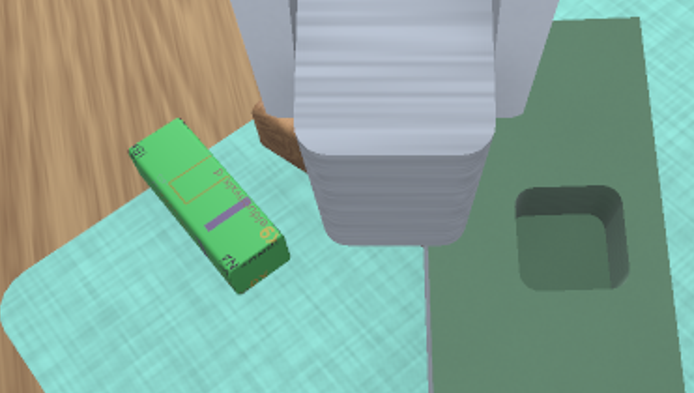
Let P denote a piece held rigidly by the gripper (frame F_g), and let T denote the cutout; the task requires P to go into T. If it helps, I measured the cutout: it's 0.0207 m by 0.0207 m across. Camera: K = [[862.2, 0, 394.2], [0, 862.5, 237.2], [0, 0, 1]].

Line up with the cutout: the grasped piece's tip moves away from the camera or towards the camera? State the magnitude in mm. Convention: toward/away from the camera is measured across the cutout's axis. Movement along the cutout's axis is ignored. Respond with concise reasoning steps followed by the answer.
Tip at (394, 177), cutout at (571, 237)
Gap along the axis ≈ 44.9 mm
Pushed straight in, it lands at (404, 262)
Its miss has a component of 61.2 px towards the camera
Scale that way ≈ 5.04 px/mm
Offset = 61.2 / 5.04 = 12.1 mm
=> Away, 12.1 mm
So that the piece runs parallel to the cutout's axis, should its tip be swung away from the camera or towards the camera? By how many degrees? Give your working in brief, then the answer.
Tip at (394, 177)
30 mm back along its center line: (394, 88)
If it were straight, that would be at (383, 76)
The difference has a component of 9.6 px towards the camera
At about 8.54 px/mm, that's 9.6 / 8.54 = 1.1 mm
Its rear end leans asin(1.1 / 30) = 2° that way, so its tip points away from the camera
=> Towards, 2 degrees
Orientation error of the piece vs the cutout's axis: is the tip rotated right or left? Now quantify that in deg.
Left, 3 degrees
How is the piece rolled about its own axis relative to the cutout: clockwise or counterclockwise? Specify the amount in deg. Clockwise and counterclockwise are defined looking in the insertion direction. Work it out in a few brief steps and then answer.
Across its tip, its midline runs from (324, 177) to (464, 177)
Matched to the cutout, that would run from (324, 178) to (464, 175)
So it's rolled about 1° clockwise
=> Clockwise, 1 degree
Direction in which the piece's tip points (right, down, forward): [0.00, 0.25, 0.97]
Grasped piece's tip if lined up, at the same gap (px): (621, 143)
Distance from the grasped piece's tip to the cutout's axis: 32.2 mm
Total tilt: 4 degrees
